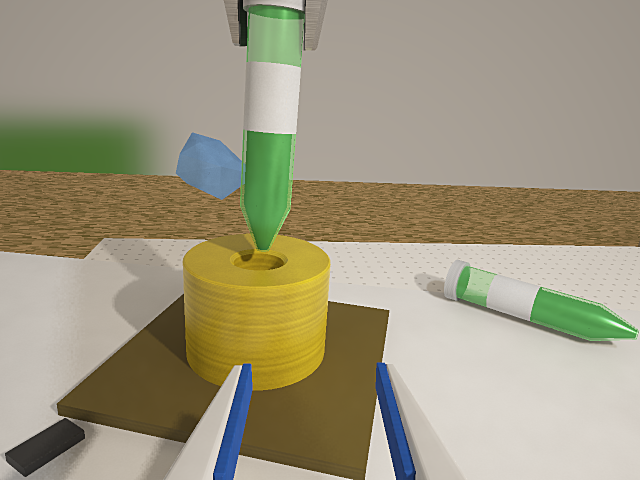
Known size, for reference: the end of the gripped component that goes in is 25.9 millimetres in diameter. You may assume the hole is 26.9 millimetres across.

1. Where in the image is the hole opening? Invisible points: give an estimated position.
[258, 259]
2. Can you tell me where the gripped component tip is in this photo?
[262, 250]
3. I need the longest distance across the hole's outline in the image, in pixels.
50
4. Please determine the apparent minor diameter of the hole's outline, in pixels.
19
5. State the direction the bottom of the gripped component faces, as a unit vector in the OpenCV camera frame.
[-0.09, 0.96, 0.27]
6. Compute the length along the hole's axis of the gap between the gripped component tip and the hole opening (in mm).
5.9
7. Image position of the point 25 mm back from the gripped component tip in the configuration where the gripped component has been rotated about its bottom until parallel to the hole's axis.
[263, 204]
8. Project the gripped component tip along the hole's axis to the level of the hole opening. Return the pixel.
[262, 260]
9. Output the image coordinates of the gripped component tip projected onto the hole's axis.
[259, 248]
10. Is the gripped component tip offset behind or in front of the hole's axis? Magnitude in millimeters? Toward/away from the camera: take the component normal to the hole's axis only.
1.8 mm in front
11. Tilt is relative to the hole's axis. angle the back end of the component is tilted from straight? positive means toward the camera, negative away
-3°
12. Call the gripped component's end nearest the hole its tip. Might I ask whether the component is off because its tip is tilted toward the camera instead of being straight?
Yes
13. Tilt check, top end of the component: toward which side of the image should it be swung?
Left
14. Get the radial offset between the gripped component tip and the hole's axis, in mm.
2.7
